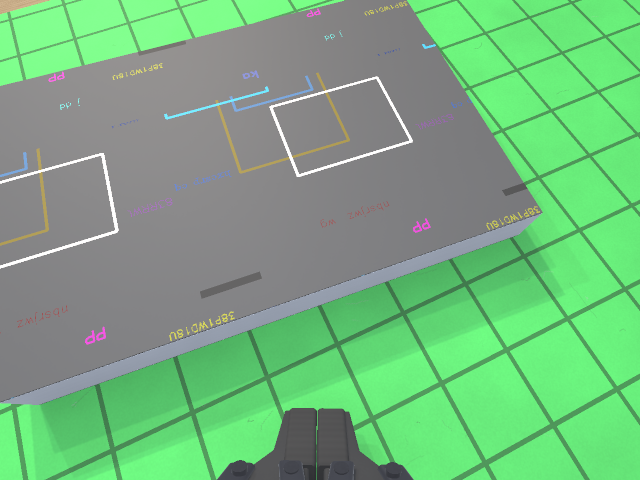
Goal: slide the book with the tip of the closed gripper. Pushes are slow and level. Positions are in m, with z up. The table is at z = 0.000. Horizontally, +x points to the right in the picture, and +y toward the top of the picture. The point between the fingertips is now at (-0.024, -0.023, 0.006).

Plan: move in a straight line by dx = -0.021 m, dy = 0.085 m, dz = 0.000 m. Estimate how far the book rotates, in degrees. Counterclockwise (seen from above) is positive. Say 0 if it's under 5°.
0

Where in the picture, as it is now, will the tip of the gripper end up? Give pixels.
(271, 220)
